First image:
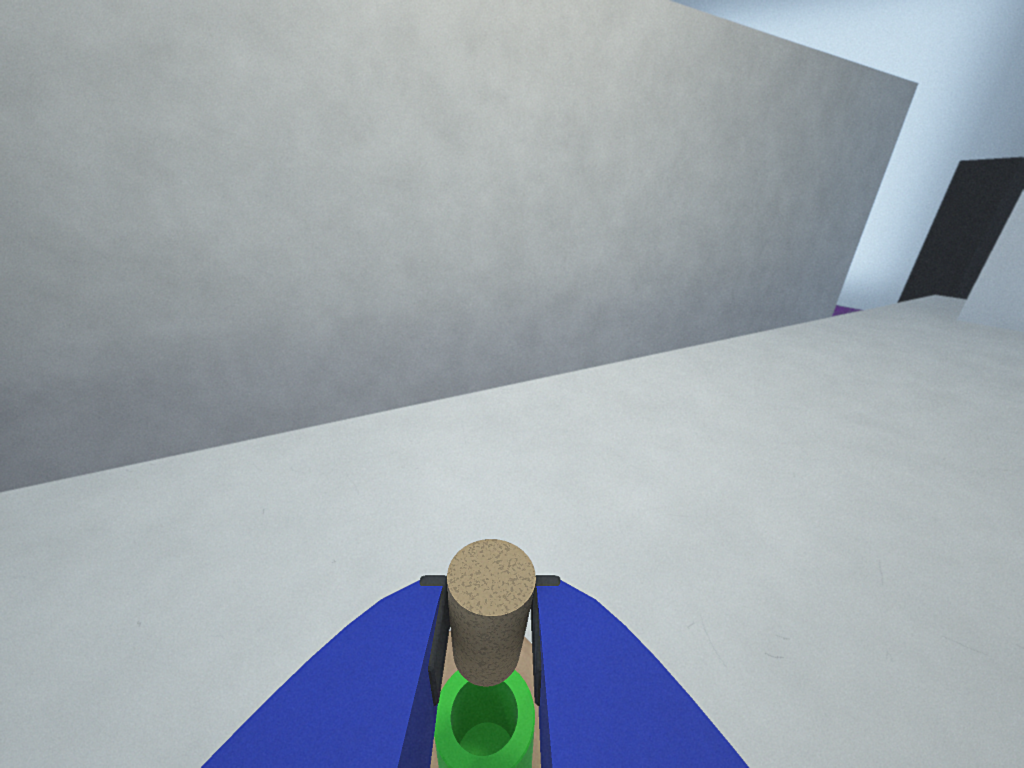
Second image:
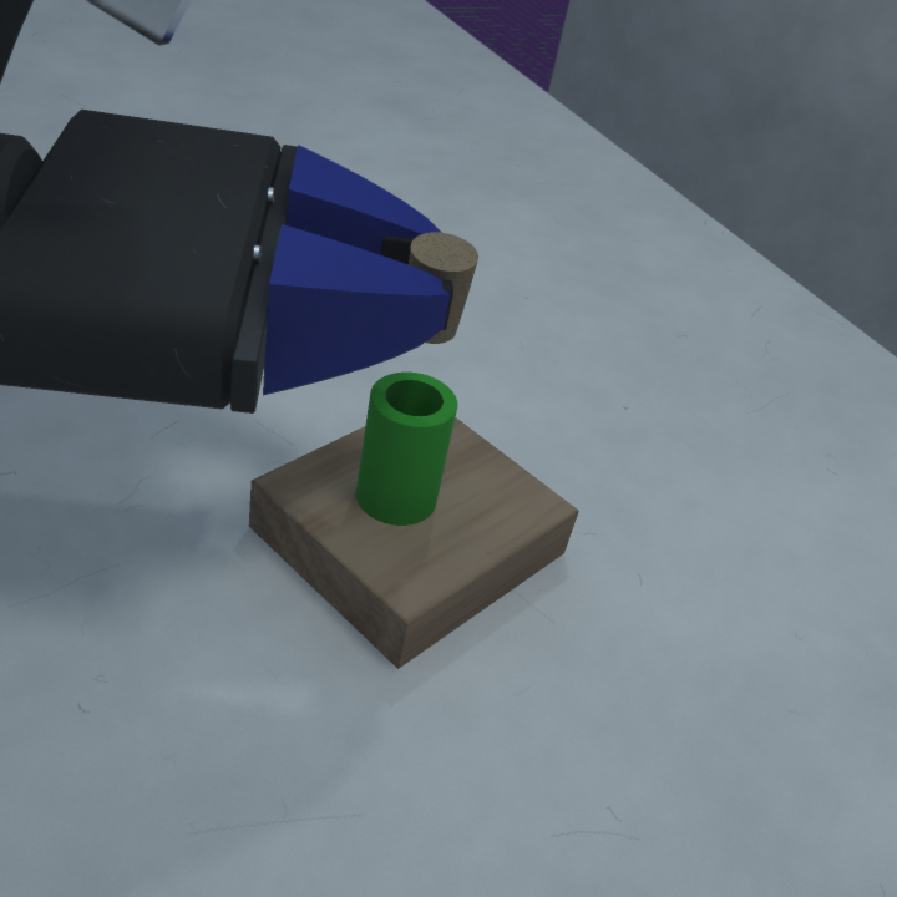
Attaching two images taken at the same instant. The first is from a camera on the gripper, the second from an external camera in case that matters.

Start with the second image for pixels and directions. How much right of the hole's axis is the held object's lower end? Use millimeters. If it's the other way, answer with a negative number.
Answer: +0.6
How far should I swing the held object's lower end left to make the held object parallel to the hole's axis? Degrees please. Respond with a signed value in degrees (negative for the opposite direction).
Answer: -1.0
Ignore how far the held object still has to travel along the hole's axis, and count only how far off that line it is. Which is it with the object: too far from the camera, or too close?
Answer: Too close to the camera, 1.0 mm.
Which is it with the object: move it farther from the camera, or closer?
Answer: Move it farther from the camera, 1.0 mm.
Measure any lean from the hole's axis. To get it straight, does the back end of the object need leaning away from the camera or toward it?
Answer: Away from the camera
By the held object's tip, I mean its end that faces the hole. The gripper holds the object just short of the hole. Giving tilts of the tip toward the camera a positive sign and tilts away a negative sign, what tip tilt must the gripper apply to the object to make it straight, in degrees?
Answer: +3.2°
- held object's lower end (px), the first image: [486, 648]
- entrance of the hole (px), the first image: [484, 712]
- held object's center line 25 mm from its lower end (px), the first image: [491, 577]
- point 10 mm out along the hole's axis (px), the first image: [483, 691]
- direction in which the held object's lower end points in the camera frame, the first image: [-0.07, 0.91, 0.41]
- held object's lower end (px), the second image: [429, 326]
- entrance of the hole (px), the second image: [414, 397]
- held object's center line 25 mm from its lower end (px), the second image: [444, 255]
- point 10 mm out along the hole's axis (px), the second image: [419, 372]
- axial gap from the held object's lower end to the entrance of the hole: 27.8 mm
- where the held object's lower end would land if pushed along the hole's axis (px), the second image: [415, 399]
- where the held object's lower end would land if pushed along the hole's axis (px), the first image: [488, 710]
